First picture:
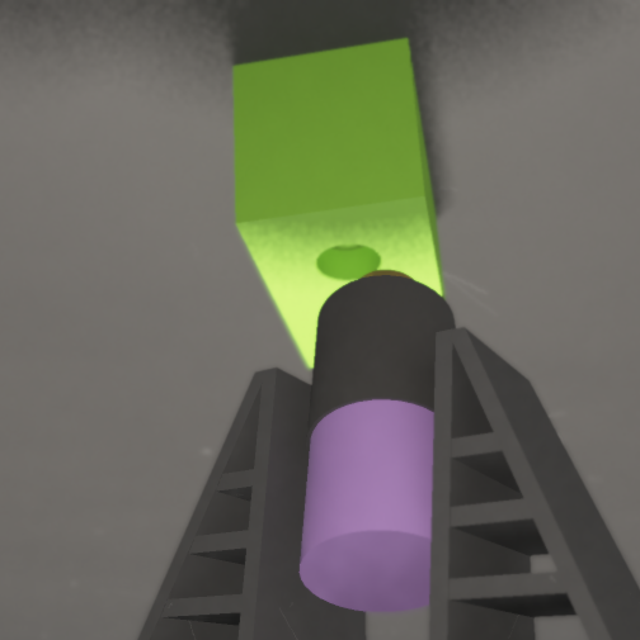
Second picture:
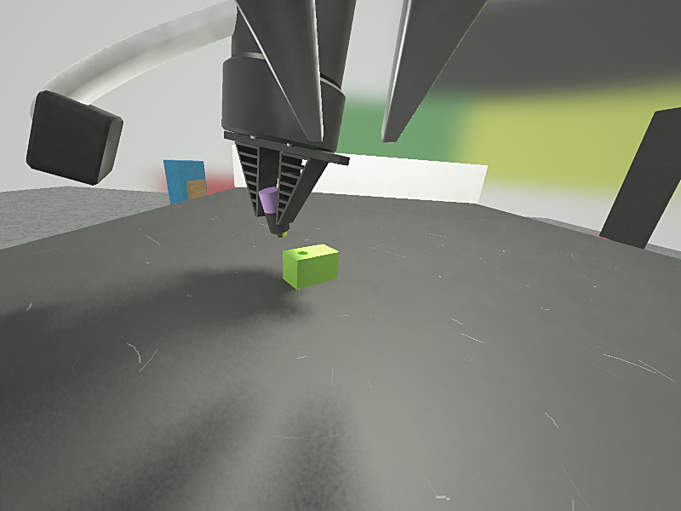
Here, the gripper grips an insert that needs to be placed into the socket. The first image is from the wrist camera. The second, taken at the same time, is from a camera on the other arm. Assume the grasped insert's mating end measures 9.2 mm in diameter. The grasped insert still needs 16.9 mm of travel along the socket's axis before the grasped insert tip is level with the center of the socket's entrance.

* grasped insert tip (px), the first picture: [386, 296]
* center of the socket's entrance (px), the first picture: [348, 263]
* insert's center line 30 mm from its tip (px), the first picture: [382, 493]
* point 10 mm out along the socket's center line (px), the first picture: [352, 322]
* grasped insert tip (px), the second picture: [281, 235]
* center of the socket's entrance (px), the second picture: [302, 252]
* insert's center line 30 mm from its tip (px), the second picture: [272, 202]
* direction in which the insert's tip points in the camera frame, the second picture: [0.13, 0.83, 0.54]
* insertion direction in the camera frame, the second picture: [-0.07, 0.94, 0.35]
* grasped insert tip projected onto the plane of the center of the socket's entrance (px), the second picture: [281, 253]
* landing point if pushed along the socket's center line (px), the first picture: [377, 184]

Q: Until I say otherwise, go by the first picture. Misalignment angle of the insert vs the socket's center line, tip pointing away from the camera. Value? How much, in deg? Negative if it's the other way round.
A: 16.6

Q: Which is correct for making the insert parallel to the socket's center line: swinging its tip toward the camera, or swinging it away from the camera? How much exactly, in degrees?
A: toward, 16.6°

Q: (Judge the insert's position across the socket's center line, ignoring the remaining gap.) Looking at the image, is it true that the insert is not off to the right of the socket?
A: No

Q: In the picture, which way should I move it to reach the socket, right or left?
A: left

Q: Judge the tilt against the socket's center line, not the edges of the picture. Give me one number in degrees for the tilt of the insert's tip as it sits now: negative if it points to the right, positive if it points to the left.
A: -4.5°

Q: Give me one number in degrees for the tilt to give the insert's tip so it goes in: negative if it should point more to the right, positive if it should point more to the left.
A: +4.5°

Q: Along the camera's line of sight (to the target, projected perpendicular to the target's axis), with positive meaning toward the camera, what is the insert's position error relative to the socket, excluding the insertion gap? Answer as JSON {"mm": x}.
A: {"mm": 17.9}

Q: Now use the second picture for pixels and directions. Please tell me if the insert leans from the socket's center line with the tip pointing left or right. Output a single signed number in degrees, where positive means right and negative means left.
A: 13.6
